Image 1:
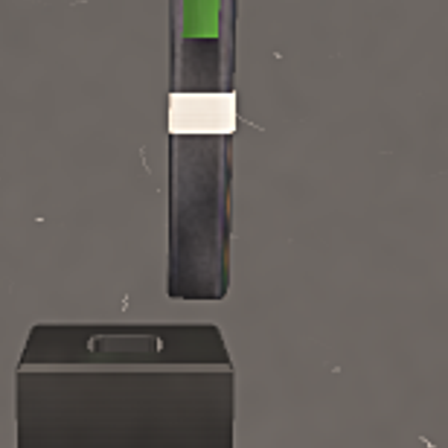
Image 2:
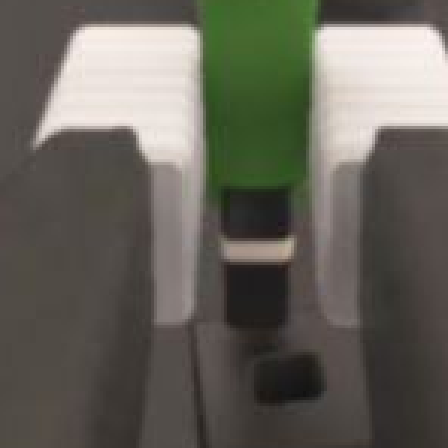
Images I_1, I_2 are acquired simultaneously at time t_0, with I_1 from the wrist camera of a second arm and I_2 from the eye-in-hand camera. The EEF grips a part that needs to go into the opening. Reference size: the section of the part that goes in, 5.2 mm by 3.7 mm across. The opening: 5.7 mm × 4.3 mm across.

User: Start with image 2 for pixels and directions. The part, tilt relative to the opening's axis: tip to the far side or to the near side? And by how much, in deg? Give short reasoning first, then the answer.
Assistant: Tip at [256, 310]
30 mm back along its center line: [256, 61]
If it were straight, that would be at [256, 61]
The difference has a component of 0.0 px to the near side
At about 11.23 px/mm, that's 0.0 / 11.23 = 0.0 mm
Its tail end leans asin(0.0 / 30) = 0° that way
Answer: 0°
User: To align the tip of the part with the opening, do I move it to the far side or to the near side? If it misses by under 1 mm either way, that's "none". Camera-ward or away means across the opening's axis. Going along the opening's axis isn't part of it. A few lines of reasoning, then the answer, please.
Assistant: Image 2: tip at [256, 310], opening at [287, 378]
Image 1: tip at [198, 293], opening at [125, 343]
Let g be the gap along the axis, d the offset away from image 2's camera, and s the offset to the right in image 2
s ≈ -2.5 mm
In image 2 it looks 5.2 mm out along the axis: 0.5 g + 0.87 d + 0.02 s = 5.2
In image 1 it looks 3.2 mm out along the axis: 0.98 g - 0.03 d - 0.18 s = 3.2
Solving: g = 2.9 mm, d = 4.3 mm
Answer: Near side
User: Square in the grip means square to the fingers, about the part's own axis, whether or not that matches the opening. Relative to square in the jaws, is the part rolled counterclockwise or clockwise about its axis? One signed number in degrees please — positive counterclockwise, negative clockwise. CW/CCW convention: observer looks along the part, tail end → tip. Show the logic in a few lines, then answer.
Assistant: Across its tip, its midline runs from [224, 310] to [288, 310]
Square in the fingers, that would run from [224, 310] to [288, 310]
So it's rolled about 0°
Answer: 0
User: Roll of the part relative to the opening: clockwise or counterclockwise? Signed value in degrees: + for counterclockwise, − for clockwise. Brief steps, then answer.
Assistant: Across its tip, its midline runs from [224, 310] to [288, 310]
Matched to the opening, that would run from [224, 314] to [288, 306]
So it's rolled about 7° clockwise
Answer: -7
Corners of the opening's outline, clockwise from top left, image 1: [92, 334], [157, 334], [159, 351], [90, 351]
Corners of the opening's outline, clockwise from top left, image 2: [248, 359], [318, 350], [327, 397], [255, 406]
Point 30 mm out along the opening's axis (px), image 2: [294, 141]
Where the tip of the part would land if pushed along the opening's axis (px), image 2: [256, 329]
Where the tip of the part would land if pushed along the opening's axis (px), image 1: [197, 337]
